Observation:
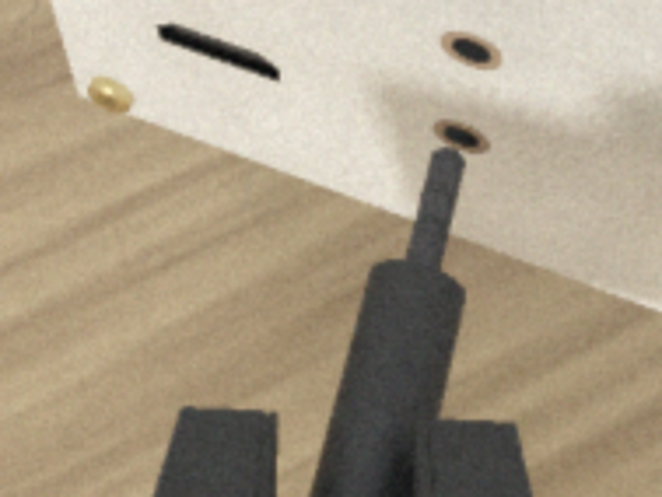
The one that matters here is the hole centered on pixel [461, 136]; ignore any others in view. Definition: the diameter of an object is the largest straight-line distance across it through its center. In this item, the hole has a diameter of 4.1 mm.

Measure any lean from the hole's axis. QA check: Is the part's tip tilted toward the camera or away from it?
The tip is tilted 5° away from the camera.

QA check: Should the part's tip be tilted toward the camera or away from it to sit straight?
The tip should be tilted 5° toward the camera.

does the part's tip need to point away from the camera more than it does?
no

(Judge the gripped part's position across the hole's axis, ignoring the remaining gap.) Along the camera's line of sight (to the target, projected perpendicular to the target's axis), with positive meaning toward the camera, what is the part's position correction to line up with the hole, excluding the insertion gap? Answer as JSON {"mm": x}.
{"mm": -8.4}

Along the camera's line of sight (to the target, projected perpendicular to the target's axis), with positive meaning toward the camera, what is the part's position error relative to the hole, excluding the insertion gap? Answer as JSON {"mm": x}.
{"mm": 8.4}

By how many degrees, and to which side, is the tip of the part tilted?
6° to the left

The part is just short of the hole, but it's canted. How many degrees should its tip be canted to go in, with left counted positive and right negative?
-6°
